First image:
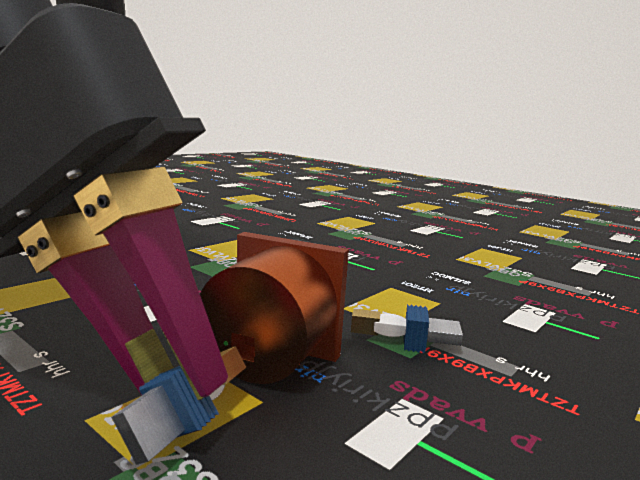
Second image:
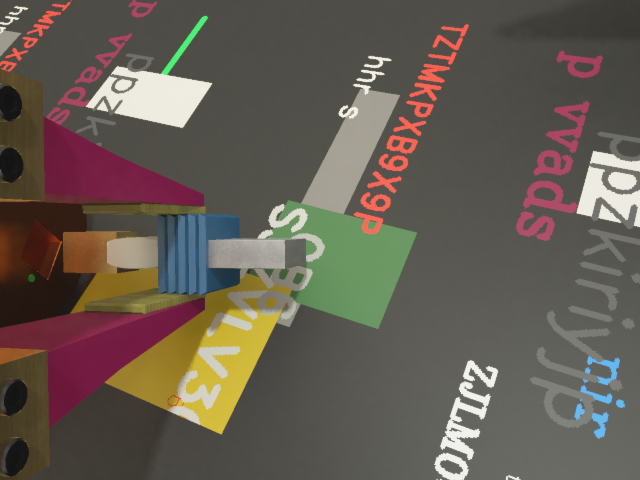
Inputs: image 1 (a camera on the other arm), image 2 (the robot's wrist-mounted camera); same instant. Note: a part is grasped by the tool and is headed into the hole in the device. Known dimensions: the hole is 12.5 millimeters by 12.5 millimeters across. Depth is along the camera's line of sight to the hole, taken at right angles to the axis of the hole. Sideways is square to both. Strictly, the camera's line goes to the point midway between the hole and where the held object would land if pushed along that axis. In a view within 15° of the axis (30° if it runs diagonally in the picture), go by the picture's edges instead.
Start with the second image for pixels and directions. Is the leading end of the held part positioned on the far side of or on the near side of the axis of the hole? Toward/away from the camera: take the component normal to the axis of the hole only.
far side

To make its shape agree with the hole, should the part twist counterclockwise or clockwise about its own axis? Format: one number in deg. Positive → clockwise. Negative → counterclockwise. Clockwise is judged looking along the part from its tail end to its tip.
32.9

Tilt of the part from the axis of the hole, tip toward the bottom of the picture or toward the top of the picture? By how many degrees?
up, 2.2 degrees

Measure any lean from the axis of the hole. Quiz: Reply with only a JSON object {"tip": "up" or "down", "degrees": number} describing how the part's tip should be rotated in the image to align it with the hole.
{"tip": "down", "degrees": 2.2}

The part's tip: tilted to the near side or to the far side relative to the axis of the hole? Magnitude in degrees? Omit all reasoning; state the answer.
far side, 1.4 degrees
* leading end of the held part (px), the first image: (232, 359)
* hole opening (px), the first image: (242, 347)
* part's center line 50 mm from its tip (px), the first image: (158, 416)
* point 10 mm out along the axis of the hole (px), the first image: (231, 356)
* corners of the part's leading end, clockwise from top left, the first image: (219, 353), (235, 346), (245, 366), (229, 372)
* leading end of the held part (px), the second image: (75, 251)
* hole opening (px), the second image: (42, 249)
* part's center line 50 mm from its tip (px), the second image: (242, 252)
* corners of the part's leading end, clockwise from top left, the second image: (62, 233), (86, 232), (87, 268), (63, 271)
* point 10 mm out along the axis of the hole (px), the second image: (73, 247)
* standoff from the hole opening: 9.3 mm
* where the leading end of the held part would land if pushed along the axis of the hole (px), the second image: (46, 252)
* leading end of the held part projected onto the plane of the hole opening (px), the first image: (242, 351)
